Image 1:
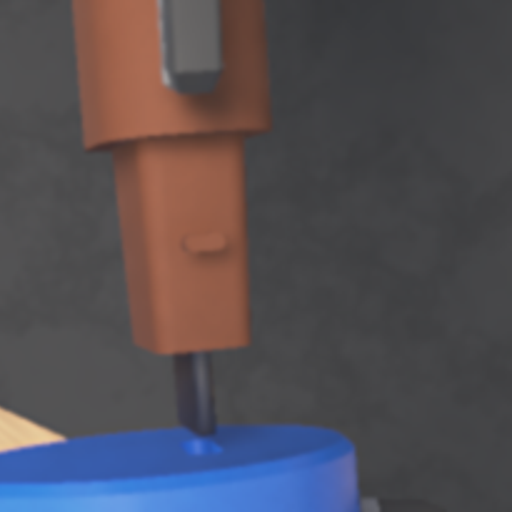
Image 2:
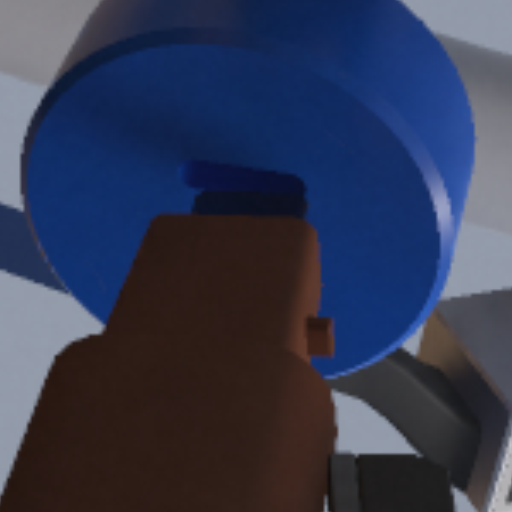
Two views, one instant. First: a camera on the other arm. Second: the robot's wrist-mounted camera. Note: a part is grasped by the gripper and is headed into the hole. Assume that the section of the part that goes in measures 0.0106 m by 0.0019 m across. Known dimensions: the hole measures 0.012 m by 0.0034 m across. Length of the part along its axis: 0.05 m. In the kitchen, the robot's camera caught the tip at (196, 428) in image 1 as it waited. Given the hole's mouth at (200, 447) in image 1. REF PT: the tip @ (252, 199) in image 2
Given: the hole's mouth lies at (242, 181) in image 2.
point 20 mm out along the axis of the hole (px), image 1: (183, 247)
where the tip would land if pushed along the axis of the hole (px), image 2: (257, 186)
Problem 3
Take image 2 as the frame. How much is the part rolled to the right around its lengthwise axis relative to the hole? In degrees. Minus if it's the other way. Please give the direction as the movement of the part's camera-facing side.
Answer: -6
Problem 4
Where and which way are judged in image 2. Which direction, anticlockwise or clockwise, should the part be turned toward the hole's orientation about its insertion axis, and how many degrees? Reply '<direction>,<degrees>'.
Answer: clockwise,6
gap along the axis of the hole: 2 mm
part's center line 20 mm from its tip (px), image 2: (210, 344)
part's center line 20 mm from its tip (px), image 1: (181, 225)
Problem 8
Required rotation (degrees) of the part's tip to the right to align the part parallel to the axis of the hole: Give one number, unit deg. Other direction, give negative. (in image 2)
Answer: 3
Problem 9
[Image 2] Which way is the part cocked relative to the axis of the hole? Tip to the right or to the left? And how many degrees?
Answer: 3 degrees left
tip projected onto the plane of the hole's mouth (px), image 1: (198, 448)
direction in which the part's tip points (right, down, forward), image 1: [0.08, 0.99, 0.13]
